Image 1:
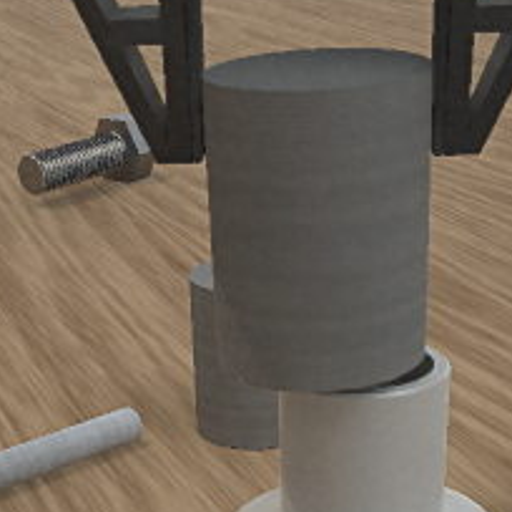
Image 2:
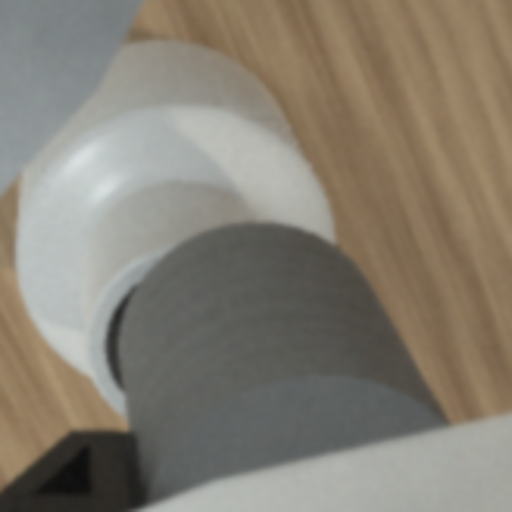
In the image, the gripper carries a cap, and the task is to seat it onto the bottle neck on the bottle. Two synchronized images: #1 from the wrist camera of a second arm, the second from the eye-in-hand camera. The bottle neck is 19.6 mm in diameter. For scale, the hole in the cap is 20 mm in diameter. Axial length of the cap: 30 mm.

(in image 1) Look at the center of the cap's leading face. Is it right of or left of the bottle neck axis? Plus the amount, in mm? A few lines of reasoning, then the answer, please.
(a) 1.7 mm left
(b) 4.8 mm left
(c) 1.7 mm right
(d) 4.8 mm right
Leading end at (321, 354), bottle neck at (363, 363)
Gap along the axis ≈ 1.4 mm
Pushed straight on, it lands at (321, 367)
Its miss has a component of 42.6 px left
Scale that way ≈ 8.79 px/mm
Offset = 42.6 / 8.79 = 4.8 mm
Answer: b

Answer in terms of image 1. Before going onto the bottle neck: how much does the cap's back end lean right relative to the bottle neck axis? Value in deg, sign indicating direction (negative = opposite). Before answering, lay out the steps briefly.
Leading end at (321, 354)
20 mm back along its center line: (318, 169)
If it were straight, that would be at (321, 169)
The difference has a component of 2.9 px left
At about 9.51 px/mm, that's 2.9 / 9.51 = 0.3 mm
Its back end leans asin(0.3 / 20) = 1° that way, so its leading end points right
Answer: -1

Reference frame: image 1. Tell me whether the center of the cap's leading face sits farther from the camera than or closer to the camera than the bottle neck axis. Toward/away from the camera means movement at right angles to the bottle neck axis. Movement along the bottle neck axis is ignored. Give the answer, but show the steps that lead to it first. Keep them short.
Image 1: leading end at (321, 354), bottle neck at (363, 363)
Image 2: leading end at (250, 343), bottle neck at (193, 345)
Let g be the gap along the axis, d the offset away from image 1's camera, and s the offset to the right in image 1
s ≈ -4.9 mm
In image 1 it looks 1.0 mm out along the axis: 0.94 g + 0.34 d + 0.01 s = 1.0
In image 2 it looks 0.8 mm out along the axis: 0.44 g + 0.87 d - 0.2 s = 0.8
Solving: g = 1.5 mm, d = -0.9 mm
Answer: closer

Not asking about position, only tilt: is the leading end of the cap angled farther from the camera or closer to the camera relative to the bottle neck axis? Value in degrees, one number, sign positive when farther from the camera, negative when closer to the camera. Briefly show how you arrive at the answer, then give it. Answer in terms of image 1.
If it were straight, the cap would be seen about 71° from end-on
It's seen about 70° from end-on
Its back end leans 71 - 70 = 1° closer to the camera, so its leading end points farther from the camera
Answer: 1
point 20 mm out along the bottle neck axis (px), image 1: (366, 180)
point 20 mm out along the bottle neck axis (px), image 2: (217, 457)
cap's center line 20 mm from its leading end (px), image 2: (288, 455)
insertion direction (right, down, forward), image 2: [0.00, -0.34, 0.94]
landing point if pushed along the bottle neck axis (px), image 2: (248, 336)
